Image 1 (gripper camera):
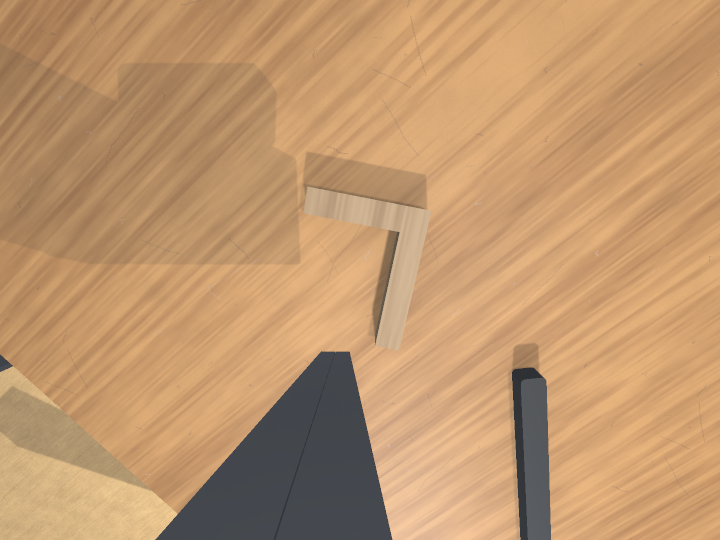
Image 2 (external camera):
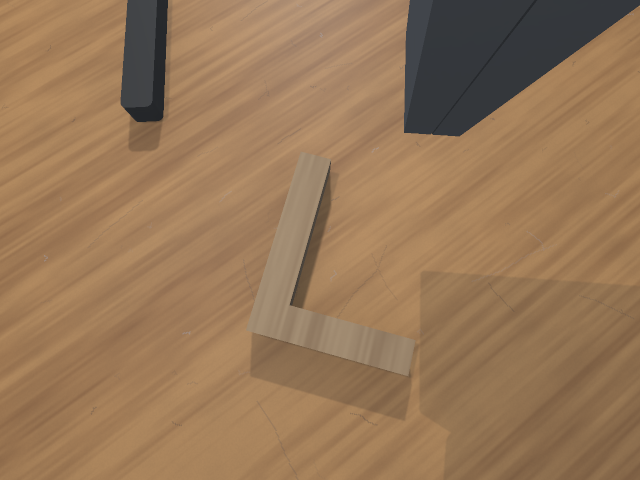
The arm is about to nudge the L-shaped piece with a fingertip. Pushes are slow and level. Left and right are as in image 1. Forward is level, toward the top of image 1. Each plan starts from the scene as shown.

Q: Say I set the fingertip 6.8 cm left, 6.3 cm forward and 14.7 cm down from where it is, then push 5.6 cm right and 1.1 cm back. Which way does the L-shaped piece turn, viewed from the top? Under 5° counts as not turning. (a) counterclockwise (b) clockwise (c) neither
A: b

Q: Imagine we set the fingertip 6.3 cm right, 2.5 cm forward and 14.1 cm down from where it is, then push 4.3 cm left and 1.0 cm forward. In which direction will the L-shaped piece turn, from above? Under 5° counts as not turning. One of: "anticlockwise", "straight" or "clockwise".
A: anticlockwise
